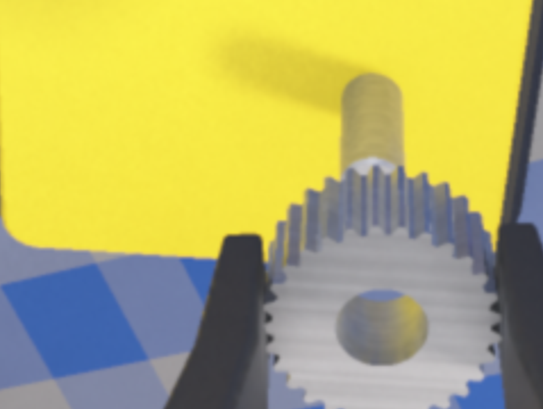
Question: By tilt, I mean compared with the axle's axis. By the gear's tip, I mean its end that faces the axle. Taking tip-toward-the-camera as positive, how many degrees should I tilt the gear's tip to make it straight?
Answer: 3 degrees
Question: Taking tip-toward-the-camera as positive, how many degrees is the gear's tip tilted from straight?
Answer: -3 degrees
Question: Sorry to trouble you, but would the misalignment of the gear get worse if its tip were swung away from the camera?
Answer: Yes
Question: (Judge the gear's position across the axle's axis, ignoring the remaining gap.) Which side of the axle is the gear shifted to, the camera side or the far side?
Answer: The camera side, 8.2 mm.
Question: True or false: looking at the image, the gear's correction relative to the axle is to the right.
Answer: False
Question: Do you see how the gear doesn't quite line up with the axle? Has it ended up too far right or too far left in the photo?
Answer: It's ended up too far right.
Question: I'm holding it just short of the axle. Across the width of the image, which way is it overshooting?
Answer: To the right.
